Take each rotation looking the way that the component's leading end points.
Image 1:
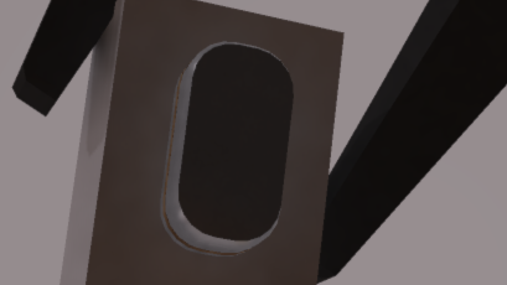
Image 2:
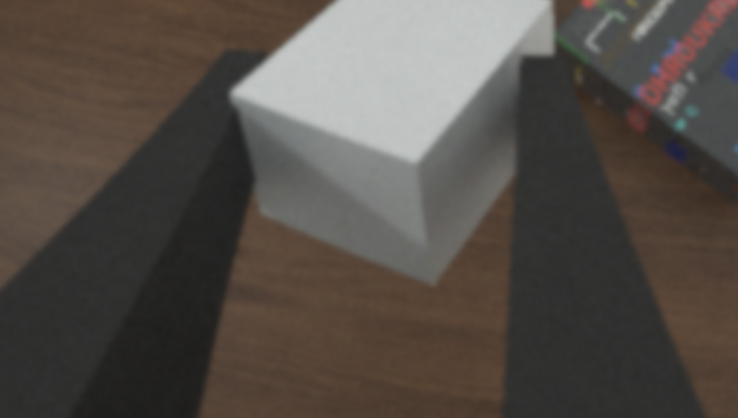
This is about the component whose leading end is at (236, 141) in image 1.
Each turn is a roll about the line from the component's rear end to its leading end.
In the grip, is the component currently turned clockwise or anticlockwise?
clockwise
